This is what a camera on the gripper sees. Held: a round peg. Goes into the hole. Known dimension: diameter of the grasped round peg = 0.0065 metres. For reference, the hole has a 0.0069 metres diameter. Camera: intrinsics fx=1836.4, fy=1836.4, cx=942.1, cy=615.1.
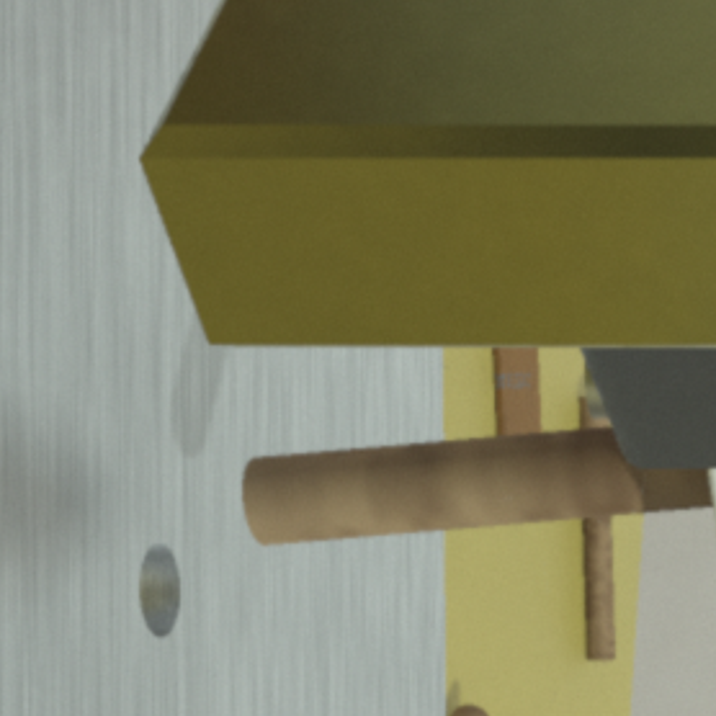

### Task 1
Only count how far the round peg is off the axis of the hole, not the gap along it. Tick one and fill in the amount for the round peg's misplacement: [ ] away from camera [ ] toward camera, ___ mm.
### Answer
Away from camera, 1 mm

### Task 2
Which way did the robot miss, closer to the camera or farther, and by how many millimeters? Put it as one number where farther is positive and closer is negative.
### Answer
+1 mm

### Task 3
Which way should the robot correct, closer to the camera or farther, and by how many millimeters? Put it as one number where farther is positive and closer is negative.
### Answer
-1 mm

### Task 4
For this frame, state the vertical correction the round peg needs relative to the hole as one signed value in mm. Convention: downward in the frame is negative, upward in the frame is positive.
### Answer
-6 mm

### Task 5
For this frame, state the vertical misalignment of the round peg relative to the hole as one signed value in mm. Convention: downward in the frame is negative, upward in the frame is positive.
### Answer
+6 mm

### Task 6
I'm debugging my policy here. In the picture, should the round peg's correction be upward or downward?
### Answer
Downward

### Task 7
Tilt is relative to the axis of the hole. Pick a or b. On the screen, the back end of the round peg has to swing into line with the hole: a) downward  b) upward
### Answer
a

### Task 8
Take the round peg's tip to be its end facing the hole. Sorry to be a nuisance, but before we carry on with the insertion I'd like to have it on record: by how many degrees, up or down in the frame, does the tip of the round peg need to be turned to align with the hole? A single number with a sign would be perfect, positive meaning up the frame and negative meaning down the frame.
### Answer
+4°

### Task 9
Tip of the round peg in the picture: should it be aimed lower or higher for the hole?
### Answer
higher
